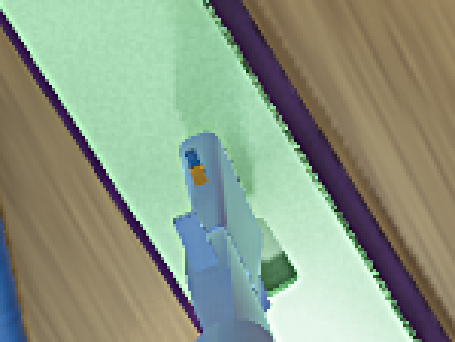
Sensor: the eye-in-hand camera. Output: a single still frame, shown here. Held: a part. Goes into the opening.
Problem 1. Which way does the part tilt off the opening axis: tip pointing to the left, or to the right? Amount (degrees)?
Left, 1 degree
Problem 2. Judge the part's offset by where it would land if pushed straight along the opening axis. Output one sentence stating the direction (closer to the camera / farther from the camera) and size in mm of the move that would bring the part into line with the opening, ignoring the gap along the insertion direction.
Move it 12.9 mm farther from the camera.
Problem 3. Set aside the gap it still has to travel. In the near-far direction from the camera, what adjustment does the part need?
Move it farther from the camera.
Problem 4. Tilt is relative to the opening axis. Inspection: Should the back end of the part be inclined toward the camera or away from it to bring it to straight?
The back end should be inclined 2° toward the camera.
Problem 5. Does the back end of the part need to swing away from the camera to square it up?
No
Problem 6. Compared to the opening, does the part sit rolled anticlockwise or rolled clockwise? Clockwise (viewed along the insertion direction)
Clockwise
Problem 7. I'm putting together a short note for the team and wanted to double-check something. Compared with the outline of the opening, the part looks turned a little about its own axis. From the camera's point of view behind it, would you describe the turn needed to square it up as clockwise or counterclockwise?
Counterclockwise
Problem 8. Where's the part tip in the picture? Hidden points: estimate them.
[219, 179]
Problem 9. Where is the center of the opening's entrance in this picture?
[263, 257]
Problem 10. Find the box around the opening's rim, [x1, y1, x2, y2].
[224, 214, 301, 299]
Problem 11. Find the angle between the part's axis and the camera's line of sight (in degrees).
19 degrees
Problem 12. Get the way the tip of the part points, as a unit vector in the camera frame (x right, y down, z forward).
[-0.02, -0.23, 0.97]
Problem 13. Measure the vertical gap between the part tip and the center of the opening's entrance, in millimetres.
3.0 mm
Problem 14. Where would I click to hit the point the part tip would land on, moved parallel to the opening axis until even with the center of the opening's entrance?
[218, 173]
